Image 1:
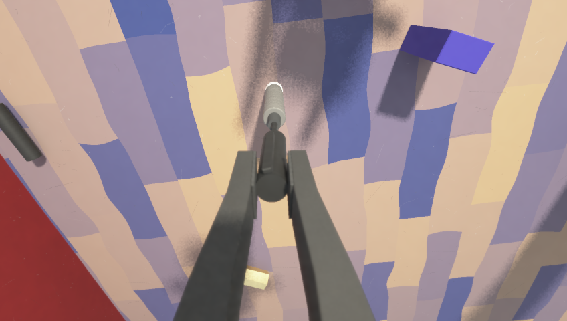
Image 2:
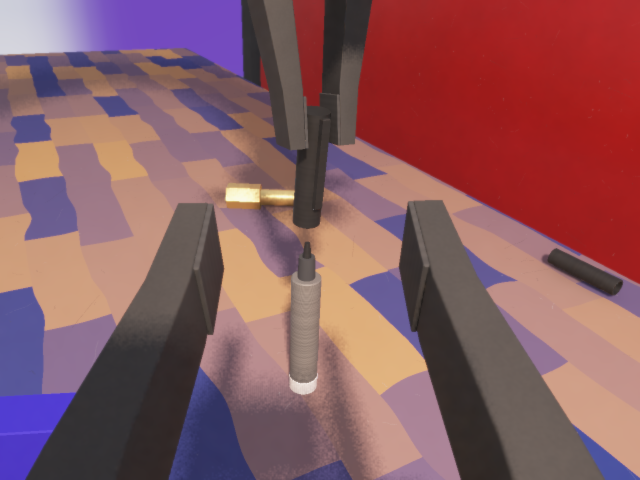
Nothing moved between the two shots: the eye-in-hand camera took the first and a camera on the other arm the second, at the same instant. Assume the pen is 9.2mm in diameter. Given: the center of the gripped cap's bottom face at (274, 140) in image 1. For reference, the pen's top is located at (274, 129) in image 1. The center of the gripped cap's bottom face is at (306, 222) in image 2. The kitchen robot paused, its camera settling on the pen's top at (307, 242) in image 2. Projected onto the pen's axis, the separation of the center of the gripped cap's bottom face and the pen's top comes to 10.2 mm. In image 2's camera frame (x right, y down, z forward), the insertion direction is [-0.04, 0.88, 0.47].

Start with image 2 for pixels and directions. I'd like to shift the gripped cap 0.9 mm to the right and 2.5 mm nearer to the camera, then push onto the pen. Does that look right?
Not yet. Tilt the gripped cap's back end 3° to the left and 3° further from the camera, pivoting on its leading end. Then make that move, and push it straight on.
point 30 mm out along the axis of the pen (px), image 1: (274, 151)
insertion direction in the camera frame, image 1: [-0.01, -0.52, 0.86]
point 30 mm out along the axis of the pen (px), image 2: (309, 186)
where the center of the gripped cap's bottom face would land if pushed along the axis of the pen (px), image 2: (305, 240)
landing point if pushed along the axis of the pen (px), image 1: (274, 133)
